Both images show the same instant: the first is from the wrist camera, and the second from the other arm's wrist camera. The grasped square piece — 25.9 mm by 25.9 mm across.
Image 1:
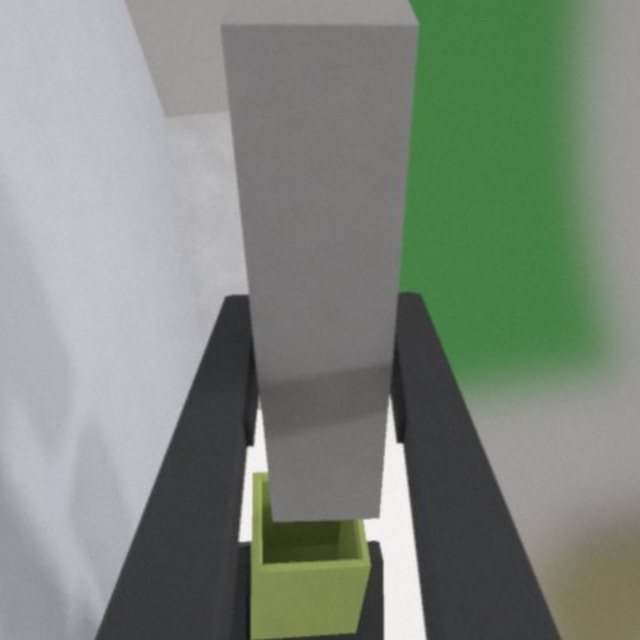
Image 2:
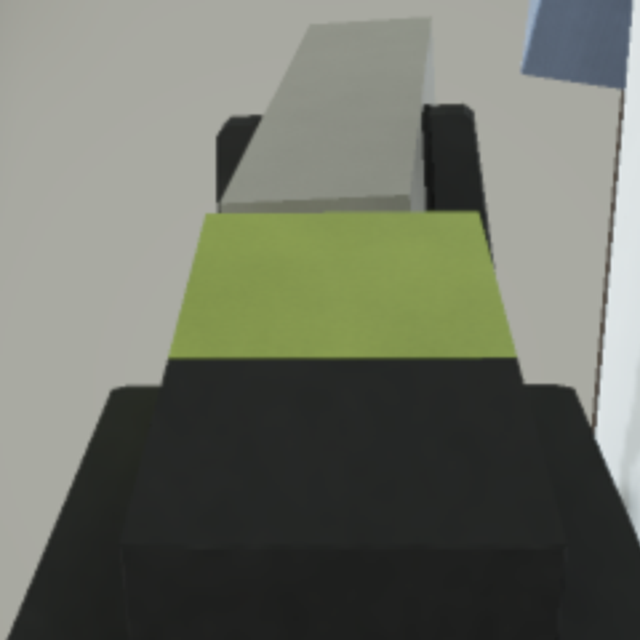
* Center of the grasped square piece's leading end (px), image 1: x=325, y=475

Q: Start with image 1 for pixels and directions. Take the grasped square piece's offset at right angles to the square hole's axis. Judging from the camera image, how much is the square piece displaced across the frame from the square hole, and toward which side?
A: 3.5 mm toward the right

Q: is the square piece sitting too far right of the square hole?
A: yes
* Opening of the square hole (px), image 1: x=308, y=516
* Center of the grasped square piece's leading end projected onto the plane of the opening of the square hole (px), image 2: x=319, y=365
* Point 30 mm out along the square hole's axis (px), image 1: x=315, y=448

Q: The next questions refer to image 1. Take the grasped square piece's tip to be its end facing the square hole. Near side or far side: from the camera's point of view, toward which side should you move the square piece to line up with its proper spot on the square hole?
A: Far side

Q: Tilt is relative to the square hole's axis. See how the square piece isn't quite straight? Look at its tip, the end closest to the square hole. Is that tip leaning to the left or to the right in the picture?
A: Right
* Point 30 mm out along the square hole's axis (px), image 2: x=341, y=245
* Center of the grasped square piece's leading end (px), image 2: x=321, y=287

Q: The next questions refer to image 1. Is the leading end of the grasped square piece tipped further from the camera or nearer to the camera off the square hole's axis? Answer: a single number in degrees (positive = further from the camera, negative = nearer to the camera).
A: +1
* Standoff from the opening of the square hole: 0.0244 m
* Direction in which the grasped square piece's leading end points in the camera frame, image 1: [-0.01, 0.79, 0.62]

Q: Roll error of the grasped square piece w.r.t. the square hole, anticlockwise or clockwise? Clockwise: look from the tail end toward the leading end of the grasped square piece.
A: Clockwise

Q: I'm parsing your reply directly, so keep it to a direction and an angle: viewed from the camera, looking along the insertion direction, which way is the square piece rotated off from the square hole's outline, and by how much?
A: clockwise 4°
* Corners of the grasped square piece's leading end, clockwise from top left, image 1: x=278, y=436, x=372, y=434, x=379, y=519, x=272, y=521
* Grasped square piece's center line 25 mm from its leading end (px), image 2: x=337, y=225
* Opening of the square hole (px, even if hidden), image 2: x=342, y=336
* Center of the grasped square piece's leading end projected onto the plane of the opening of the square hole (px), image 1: x=319, y=528
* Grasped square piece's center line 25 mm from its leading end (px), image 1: x=325, y=410
